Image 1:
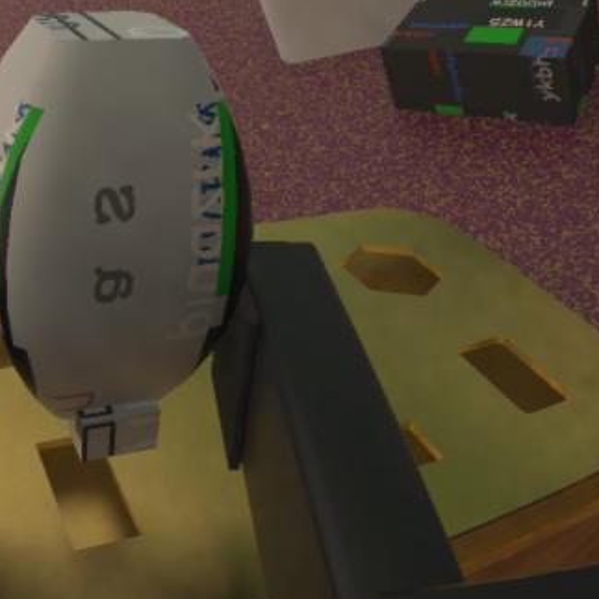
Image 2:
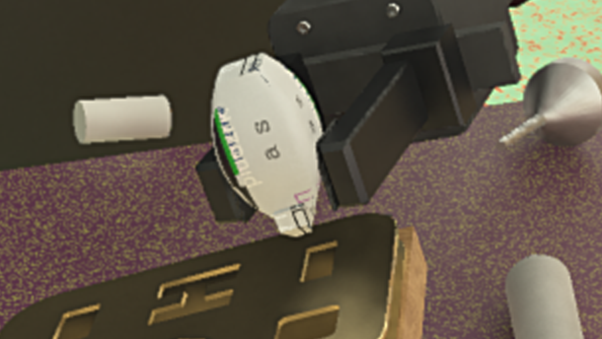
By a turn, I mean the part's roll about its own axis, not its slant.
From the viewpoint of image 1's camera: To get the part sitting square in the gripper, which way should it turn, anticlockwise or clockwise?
clockwise
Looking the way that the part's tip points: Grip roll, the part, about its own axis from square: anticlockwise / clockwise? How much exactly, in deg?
anticlockwise, 17.0°
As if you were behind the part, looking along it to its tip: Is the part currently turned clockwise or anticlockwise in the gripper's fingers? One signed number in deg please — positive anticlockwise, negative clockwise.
17.0
